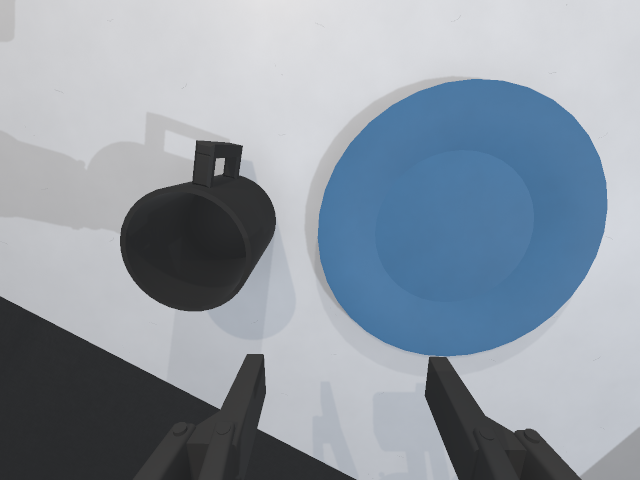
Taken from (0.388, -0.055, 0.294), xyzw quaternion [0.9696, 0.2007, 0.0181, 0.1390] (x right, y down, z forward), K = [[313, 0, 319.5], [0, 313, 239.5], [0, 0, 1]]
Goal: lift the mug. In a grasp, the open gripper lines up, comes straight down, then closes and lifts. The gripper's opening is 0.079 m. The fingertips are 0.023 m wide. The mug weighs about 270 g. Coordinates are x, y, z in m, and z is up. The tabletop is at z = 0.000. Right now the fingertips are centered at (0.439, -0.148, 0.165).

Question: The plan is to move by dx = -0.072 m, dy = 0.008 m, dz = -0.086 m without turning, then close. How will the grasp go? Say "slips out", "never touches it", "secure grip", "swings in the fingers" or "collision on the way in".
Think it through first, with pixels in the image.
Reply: Open fingertips: (198, 251) and (307, 252)
Their height above the table: 0.079 m
Way in: clear.
The fingers overlap it by 0.023 m from their tips.
Width at the pads: 0.007 m
Once gripped, the pads press on it about 10° from head-on.
Weight: about 270 g
Center of mass: (217, 223), 0.041 m horizontally from the middle of where it's gripped
The pads can hold that.
Answer: secure grip
